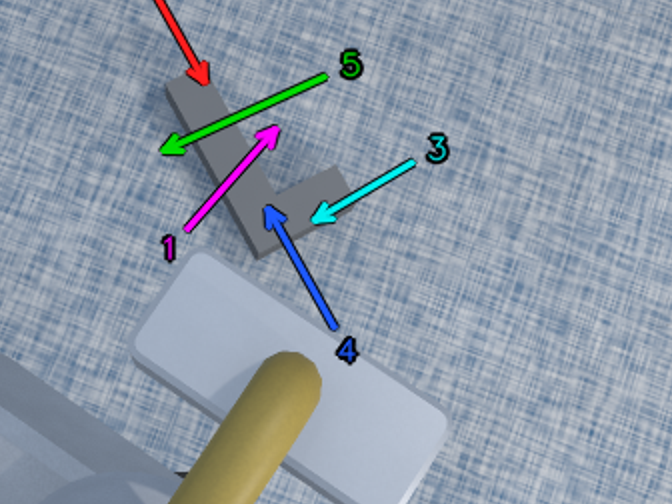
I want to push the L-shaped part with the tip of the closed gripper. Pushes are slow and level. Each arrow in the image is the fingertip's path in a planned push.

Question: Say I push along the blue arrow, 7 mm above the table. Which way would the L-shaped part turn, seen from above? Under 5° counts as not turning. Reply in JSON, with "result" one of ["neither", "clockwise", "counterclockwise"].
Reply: {"result": "neither"}
